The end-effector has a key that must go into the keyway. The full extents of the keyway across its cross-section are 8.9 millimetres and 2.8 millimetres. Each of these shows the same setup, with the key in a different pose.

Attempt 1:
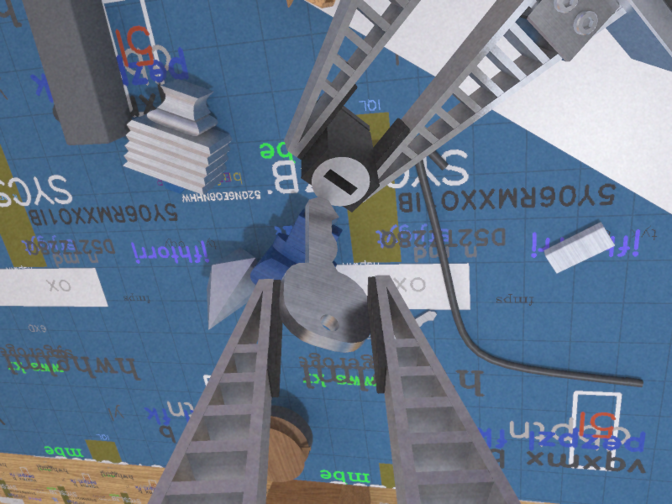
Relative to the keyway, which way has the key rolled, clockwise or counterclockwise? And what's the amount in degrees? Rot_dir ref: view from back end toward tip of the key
14.1° counterclockwise
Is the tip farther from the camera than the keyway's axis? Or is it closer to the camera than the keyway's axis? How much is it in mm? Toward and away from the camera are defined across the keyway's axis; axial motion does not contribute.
5.3 mm farther
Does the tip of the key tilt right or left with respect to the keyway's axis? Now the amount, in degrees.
0.0°
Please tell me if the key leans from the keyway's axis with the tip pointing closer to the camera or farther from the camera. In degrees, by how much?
0.0°
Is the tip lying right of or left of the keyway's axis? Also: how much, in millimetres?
4.8 mm left
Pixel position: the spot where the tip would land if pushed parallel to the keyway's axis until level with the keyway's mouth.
(322, 201)
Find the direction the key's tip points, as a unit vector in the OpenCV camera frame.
[-0.04, -0.65, 0.76]

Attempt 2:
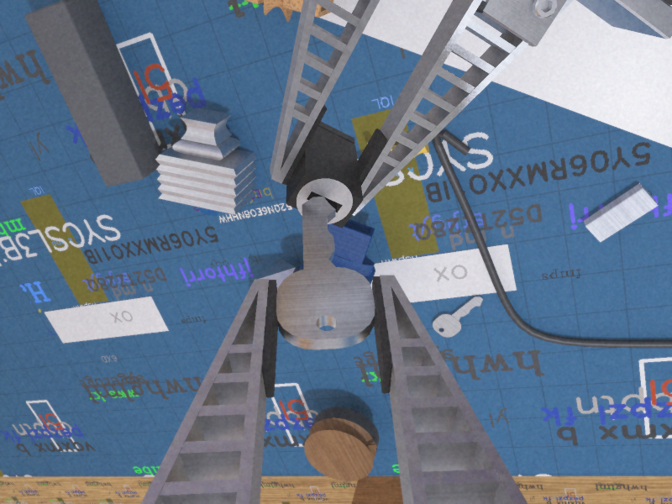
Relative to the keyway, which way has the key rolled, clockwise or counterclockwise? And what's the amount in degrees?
30.7° counterclockwise
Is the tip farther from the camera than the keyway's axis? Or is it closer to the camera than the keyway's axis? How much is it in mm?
1.2 mm closer
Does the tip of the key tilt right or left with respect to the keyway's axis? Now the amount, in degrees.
0.9° left
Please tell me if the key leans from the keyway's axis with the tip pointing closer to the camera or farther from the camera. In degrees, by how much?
0.6° closer
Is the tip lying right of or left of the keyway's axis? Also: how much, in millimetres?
1.5 mm left
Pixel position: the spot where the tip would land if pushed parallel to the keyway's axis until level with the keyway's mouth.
(318, 198)
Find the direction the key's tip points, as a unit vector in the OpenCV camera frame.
[-0.06, -0.66, 0.75]

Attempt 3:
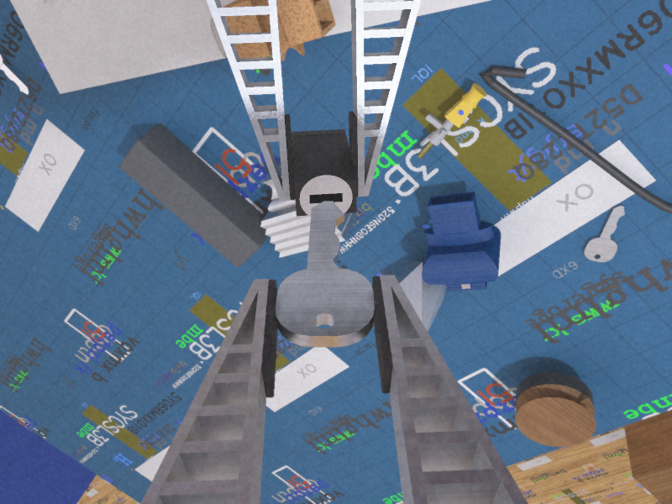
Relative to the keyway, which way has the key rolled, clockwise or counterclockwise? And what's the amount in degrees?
0.0°
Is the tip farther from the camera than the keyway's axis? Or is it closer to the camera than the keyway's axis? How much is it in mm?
3.7 mm closer
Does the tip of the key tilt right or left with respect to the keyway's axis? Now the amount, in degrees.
5.6° right
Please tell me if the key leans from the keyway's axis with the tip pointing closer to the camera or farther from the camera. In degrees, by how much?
0.9° closer
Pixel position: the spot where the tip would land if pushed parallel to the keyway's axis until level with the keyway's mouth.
(325, 186)
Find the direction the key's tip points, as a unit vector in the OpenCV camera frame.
[0.01, -0.63, 0.78]

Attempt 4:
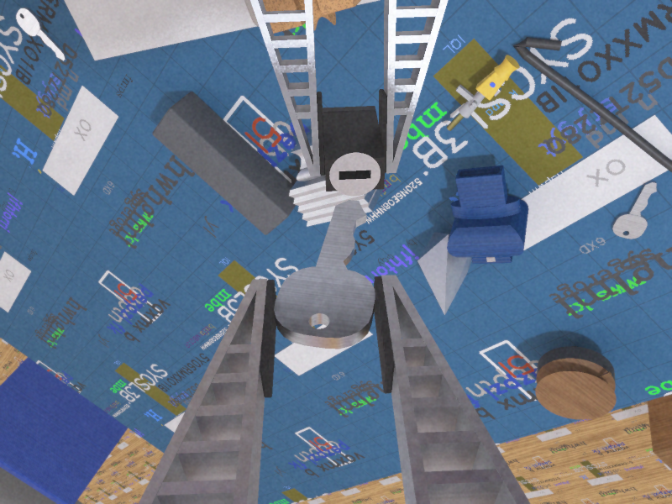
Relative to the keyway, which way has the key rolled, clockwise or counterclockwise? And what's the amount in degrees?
0.8° clockwise
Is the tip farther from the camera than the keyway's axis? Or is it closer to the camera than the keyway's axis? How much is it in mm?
3.1 mm closer
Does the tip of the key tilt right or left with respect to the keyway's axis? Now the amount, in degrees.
12.6° right
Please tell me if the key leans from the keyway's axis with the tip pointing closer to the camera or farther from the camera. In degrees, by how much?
2.2° farther
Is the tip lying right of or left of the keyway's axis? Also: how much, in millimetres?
1.1 mm left
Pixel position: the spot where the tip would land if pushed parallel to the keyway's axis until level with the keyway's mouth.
(350, 165)
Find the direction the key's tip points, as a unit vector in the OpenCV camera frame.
[0.18, -0.63, 0.75]

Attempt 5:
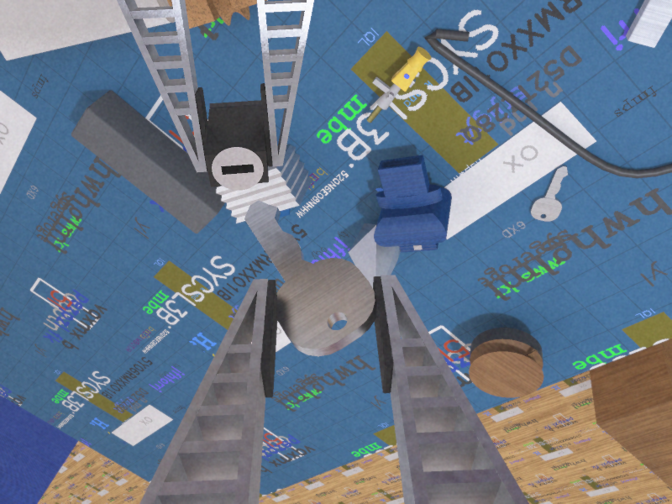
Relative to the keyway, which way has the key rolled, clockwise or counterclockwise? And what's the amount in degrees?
17.2° counterclockwise
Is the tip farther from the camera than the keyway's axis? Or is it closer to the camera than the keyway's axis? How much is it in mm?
5.2 mm closer
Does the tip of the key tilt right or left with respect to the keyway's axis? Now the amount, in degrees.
21.6° left
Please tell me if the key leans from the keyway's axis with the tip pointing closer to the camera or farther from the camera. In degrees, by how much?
0.4° closer
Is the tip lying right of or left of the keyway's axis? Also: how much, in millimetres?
4.6 mm right
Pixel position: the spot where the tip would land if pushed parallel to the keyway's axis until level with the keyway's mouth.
(254, 153)
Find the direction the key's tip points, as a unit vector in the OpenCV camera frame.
[-0.48, -0.61, 0.63]

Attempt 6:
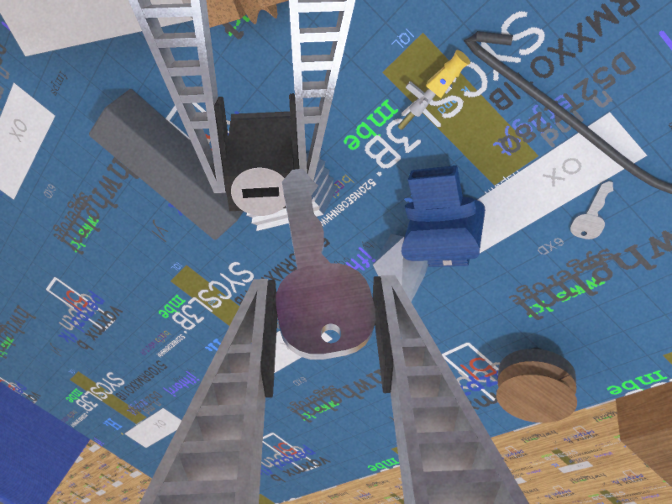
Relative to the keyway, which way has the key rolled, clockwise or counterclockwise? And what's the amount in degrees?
0.0°
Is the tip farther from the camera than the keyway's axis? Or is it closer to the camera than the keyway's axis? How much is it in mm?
6.9 mm closer
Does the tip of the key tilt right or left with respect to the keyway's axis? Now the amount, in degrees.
7.6° left
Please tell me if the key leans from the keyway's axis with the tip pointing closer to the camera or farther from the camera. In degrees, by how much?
17.8° closer
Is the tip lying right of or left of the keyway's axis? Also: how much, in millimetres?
8.8 mm right
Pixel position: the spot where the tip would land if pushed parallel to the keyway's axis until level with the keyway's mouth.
(297, 168)
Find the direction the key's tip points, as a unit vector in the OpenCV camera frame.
[-0.19, -0.85, 0.49]

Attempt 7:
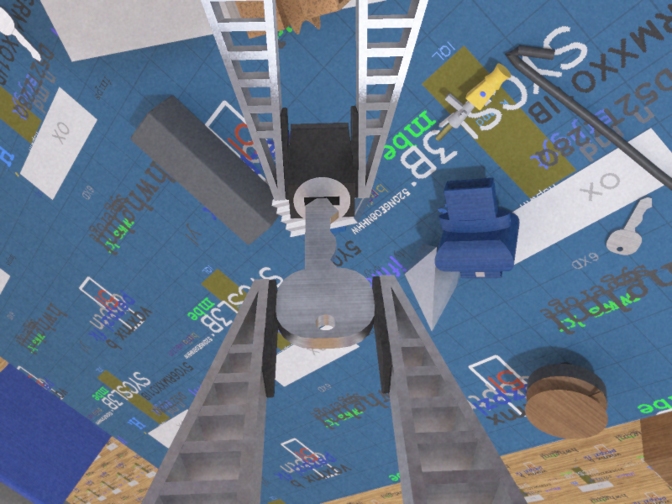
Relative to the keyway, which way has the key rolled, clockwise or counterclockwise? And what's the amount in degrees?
0.0°
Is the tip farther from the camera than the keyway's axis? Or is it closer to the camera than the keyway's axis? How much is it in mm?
0.0 mm
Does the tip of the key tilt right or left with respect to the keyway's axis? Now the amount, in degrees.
0.0°
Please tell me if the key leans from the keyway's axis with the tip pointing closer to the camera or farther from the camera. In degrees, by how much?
0.0°
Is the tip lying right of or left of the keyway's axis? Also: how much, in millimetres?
0.0 mm
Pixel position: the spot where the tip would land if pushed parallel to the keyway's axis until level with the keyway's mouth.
(322, 201)
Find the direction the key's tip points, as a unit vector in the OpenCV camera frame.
[-0.04, -0.65, 0.76]

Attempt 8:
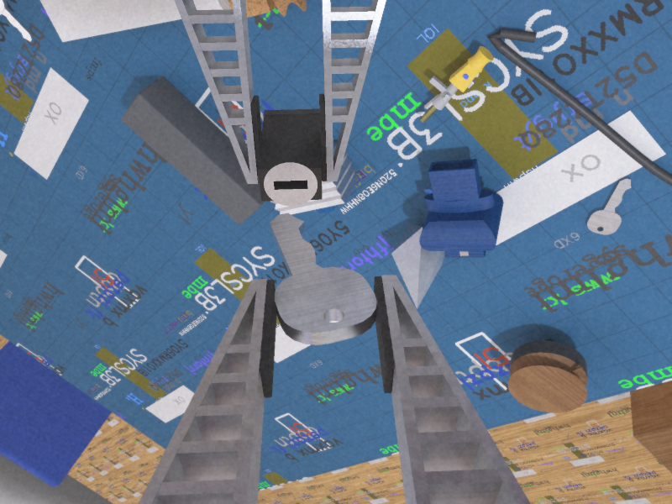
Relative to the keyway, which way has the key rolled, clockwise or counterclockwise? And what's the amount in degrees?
0.3° clockwise
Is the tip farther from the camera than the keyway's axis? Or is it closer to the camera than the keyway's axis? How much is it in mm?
1.7 mm farther
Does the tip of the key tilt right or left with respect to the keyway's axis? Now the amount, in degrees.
14.9° left
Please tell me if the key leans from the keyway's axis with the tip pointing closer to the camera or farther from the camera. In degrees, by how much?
10.5° farther
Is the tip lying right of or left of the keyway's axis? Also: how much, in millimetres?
1.5 mm left
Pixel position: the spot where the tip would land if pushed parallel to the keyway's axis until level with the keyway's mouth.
(284, 189)
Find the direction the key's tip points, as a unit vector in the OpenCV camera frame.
[-0.31, -0.53, 0.79]
